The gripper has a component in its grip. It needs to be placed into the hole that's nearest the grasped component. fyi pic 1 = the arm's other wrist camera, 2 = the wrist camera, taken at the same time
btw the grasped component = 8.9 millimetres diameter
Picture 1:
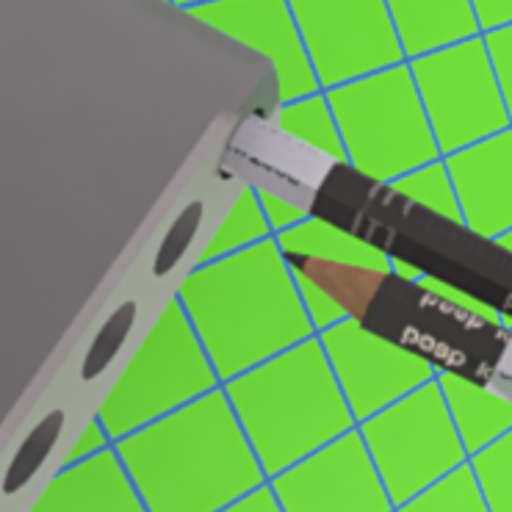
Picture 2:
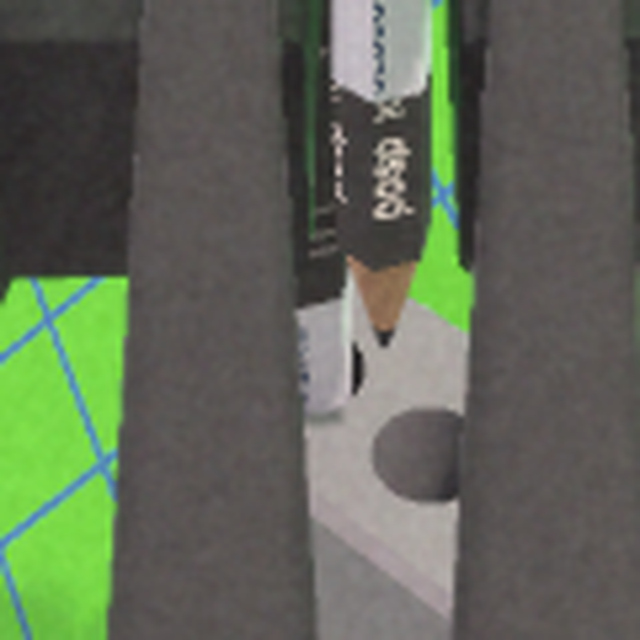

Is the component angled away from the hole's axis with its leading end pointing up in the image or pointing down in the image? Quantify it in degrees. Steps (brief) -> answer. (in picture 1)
Leading end at (283,253)
20 mm back along its center line: (425,324)
If it were straight, that would be at (425,324)
The difference has a component of 0.6 px up in the image
At about 7.53 px/mm, that's 0.6 / 7.53 = 0.1 mm
Its tail end leans asin(0.1 / 20) = 0° that way
Final answer: 0 deg
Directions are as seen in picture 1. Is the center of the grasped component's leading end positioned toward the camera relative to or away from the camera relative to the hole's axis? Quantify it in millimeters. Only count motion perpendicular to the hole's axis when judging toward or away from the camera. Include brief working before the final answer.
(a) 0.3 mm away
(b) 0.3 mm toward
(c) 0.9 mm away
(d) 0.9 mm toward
Picture 1: leading end at (283,253), hole at (178,238)
Picture 2: leading end at (384,345), hole at (430,454)
Let g be the gap along the axis, d the offset away from picture 1's camera, and s the offset downward in picture 1
s ≈ -4.3 mm
In picture 1 it looks 11.5 mm out along the axis: 0.97 g + 0.25 d = 11.5
In picture 2 it looks 8.8 mm out along the axis: 0.67 g + 0.68 d - 0.3 s = 8.8
Solving: g = 12.1 mm, d = -0.9 mm
Final answer: d
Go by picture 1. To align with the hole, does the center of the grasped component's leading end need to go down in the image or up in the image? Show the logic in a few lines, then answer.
Leading end at (283,253), hole at (178,238)
Gap along the axis ≈ 12.2 mm
Pushed straight in, it lands at (193,207)
Its miss has a component of 34.1 px up in the image
Scale that way ≈ 7.88 px/mm
Offset = 34.1 / 7.88 = 4.3 mm
Final answer: down
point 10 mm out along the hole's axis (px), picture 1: (252,275)
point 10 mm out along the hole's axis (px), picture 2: (431,372)
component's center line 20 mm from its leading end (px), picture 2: (383,170)
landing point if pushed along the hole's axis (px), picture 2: (383,445)
